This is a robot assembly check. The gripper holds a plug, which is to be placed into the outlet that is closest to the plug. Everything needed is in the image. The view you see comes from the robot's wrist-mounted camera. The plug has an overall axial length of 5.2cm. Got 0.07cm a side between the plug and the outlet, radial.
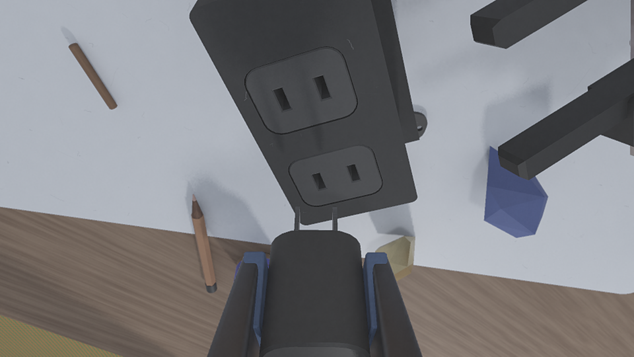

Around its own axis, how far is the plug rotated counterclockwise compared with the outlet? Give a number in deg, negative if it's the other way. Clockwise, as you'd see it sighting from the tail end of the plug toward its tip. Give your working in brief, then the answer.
Across its tip, its midline runs from (295, 211) to (336, 212)
Matched to the outlet, that would run from (296, 216) to (335, 207)
So it's rolled about 19° clockwise
So: -19
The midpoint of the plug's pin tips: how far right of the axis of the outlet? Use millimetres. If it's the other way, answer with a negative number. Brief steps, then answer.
Tip at (316, 212), outlet at (336, 177)
Gap along the axis ≈ 10.0 mm
Pushed straight in, it lands at (316, 191)
Its miss has a component of 20.3 px left
Scale that way ≈ 2.78 px/mm
Offset = 20.3 / 2.78 = 7.3 mm
So: -7.3
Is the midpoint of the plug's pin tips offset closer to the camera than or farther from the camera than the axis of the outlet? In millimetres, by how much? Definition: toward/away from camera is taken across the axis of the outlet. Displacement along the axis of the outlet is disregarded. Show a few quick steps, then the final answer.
Tip at (316, 212), outlet at (336, 177)
Gap along the axis ≈ 10.0 mm
Pushed straight in, it lands at (316, 191)
Its miss has a component of 13.6 px farther from the camera
Scale that way ≈ 2.02 px/mm
Offset = 13.6 / 2.02 = 6.7 mm
So: 6.7 mm farther
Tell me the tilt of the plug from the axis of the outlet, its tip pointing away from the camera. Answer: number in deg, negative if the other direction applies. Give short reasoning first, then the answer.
If it were straight, the plug would be seen about 47° from end-on
It's seen about 48° from end-on
Its tail end leans 48 - 47 = 1° farther from the camera, so its tip points closer to the camera
So: -1
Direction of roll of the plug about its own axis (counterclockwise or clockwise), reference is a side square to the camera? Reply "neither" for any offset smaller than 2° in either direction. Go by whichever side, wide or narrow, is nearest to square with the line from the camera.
neither
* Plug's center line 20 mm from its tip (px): (315, 259)
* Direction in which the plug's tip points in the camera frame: [0.01, -0.69, 0.73]
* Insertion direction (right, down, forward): [0.00, -0.68, 0.74]
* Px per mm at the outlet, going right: 2.8
